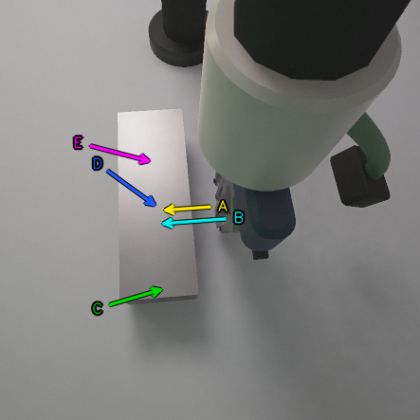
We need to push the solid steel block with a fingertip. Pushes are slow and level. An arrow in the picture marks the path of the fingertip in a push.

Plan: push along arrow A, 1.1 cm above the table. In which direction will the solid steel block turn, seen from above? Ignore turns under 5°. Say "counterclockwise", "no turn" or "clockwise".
no turn
